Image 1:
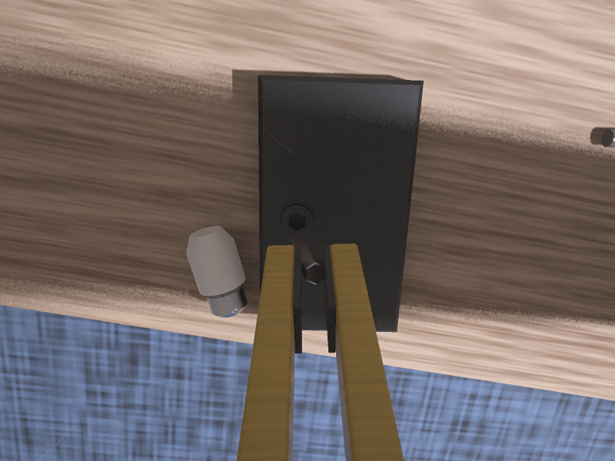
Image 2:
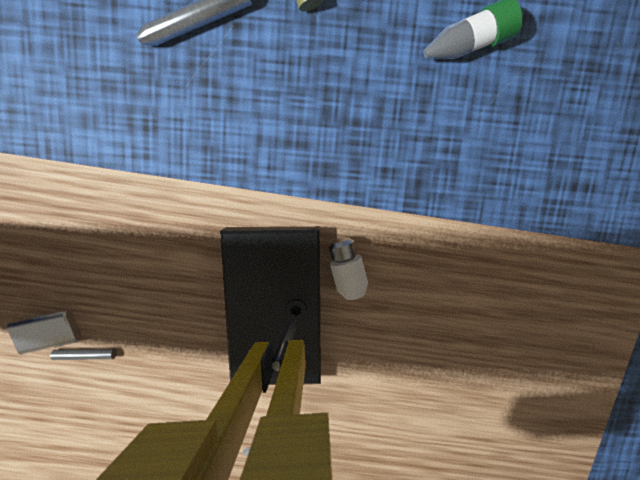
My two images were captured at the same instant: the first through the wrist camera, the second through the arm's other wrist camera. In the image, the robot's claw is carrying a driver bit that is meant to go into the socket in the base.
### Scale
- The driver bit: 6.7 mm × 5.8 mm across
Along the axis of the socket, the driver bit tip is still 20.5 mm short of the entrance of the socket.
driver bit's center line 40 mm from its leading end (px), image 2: [277, 364]
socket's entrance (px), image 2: [296, 311]
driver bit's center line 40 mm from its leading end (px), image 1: [314, 272]
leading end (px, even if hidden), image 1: [298, 238]
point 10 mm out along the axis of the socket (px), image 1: [296, 229]
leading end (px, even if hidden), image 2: [292, 324]
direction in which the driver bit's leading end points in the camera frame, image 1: [-0.15, -0.23, 0.96]
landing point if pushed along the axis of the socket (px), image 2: [294, 311]
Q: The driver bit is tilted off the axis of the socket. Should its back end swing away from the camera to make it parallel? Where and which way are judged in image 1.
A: yes
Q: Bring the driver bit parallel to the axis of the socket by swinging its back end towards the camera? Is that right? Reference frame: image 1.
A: no
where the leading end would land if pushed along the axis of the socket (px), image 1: [299, 222]
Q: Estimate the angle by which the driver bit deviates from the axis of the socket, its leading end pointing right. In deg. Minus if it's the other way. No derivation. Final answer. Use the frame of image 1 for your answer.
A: -7
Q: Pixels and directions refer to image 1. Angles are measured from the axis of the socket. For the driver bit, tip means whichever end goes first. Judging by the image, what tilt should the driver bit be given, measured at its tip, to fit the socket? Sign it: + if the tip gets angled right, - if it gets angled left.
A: 7°
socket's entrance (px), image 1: [296, 222]
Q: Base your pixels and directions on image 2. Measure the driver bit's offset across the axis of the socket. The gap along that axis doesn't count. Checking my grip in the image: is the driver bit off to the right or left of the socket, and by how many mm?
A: Left, 1.1 mm
